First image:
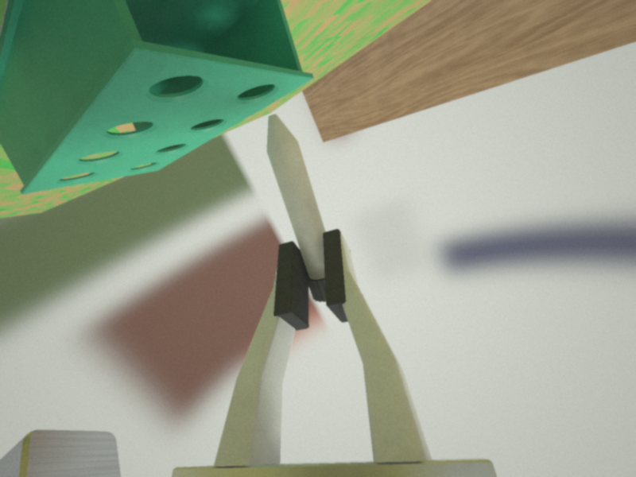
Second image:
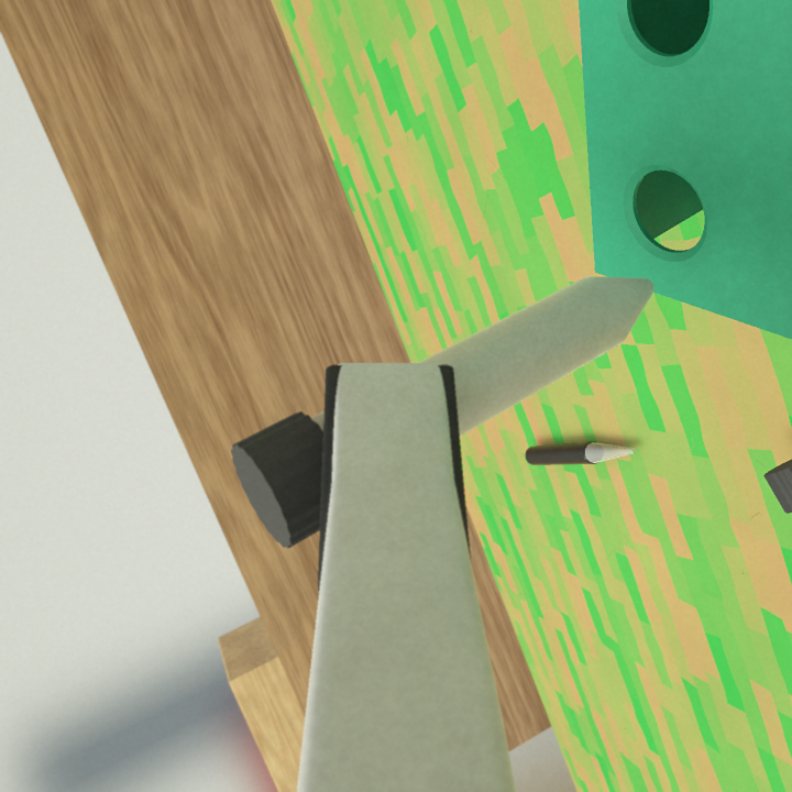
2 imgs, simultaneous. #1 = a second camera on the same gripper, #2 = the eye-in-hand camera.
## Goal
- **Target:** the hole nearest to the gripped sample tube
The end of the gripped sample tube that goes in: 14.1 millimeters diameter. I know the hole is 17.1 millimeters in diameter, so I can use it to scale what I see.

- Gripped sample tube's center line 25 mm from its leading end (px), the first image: (291, 174)
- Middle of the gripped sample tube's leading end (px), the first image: (272, 115)
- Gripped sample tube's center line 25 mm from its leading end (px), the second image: (551, 338)
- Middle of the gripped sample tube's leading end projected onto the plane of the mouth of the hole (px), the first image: (262, 85)
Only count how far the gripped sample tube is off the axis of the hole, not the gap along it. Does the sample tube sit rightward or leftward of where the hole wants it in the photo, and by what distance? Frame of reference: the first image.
Rightward, 3 mm
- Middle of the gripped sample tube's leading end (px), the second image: (646, 286)
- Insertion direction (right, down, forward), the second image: [0.79, -0.47, 0.40]
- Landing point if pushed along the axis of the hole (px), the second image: (687, 261)
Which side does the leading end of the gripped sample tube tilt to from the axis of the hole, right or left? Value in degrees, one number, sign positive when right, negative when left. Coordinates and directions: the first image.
+1
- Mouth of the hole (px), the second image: (663, 214)
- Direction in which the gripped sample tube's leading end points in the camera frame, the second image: [0.81, -0.43, 0.40]
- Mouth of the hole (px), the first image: (257, 94)
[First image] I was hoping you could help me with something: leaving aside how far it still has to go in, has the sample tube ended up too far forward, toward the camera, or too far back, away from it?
forward
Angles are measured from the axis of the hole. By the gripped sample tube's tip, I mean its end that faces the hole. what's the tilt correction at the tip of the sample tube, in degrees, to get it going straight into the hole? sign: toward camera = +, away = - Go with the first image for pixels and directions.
-3°
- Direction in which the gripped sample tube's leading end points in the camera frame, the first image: [-0.29, -0.92, -0.27]
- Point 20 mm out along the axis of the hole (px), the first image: (273, 140)
